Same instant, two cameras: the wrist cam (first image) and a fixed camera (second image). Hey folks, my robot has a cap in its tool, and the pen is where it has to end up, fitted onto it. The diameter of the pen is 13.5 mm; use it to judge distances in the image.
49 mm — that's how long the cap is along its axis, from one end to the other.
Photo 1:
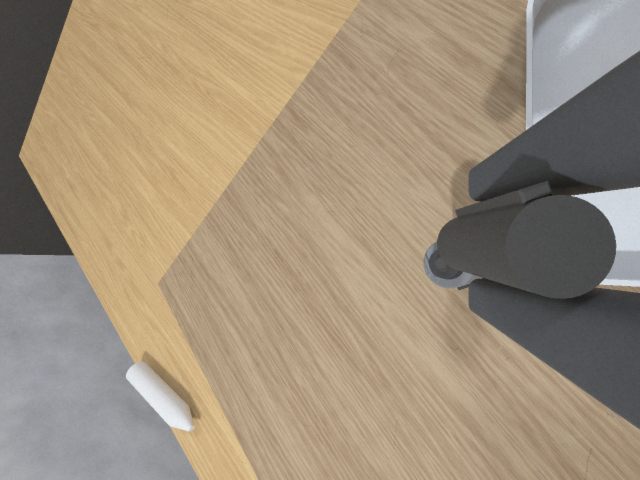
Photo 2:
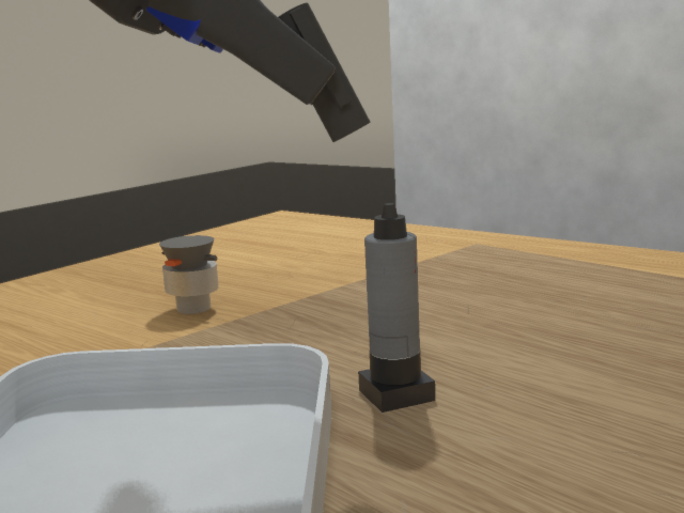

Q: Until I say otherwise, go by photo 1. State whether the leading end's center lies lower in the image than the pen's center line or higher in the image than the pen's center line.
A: higher

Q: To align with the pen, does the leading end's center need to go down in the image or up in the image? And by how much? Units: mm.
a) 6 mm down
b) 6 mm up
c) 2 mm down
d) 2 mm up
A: a

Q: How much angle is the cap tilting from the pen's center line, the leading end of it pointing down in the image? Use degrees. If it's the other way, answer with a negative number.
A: -4

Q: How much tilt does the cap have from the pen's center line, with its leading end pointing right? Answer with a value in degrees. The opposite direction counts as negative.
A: -25

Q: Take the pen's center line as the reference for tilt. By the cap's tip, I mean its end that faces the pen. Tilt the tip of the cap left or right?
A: Right
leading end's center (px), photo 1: (464, 243)
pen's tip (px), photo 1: (441, 263)
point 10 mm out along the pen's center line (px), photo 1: (434, 263)
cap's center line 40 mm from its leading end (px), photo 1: (532, 245)
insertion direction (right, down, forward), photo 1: [0.52, 0.06, 0.85]
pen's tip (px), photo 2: (389, 204)
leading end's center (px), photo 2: (351, 132)
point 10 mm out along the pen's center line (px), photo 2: (388, 178)
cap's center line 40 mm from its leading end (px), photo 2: (300, 35)
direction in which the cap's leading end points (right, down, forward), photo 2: [0.47, 0.87, 0.16]
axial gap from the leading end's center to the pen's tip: 29 mm
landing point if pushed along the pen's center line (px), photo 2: (355, 208)
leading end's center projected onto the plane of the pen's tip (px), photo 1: (478, 247)
